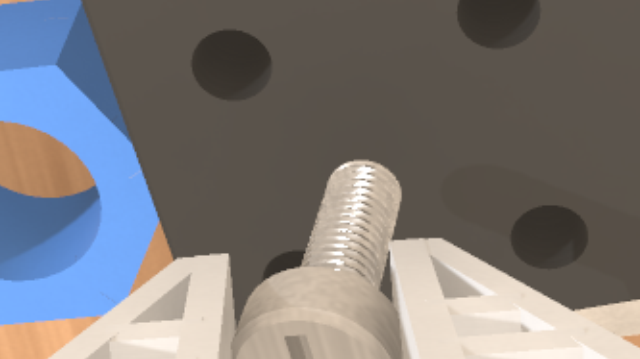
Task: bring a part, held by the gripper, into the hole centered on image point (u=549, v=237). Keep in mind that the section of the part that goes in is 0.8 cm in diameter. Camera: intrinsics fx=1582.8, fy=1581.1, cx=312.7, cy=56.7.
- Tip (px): (364, 190)
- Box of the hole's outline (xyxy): [510, 205, 588, 269]
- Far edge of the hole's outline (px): (549, 269)
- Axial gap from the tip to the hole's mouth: 0.0071 m
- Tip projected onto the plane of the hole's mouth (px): (366, 154)

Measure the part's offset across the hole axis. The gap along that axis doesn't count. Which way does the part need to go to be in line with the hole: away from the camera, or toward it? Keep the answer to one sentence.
It needs to go away from the camera.

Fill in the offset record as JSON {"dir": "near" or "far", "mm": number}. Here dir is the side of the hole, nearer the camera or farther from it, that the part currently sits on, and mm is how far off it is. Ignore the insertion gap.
{"dir": "near", "mm": 11.6}

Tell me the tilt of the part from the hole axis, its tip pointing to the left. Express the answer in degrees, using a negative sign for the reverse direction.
-8

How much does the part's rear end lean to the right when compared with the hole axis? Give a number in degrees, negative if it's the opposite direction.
-8
